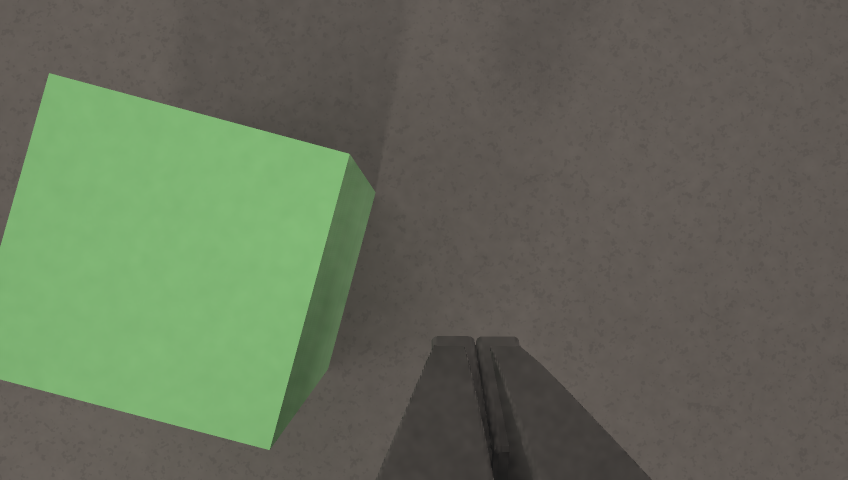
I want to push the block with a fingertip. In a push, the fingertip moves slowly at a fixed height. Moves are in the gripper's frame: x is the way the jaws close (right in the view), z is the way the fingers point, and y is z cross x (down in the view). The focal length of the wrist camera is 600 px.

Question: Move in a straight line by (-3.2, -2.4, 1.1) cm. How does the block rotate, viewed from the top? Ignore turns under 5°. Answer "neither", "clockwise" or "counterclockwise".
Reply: counterclockwise
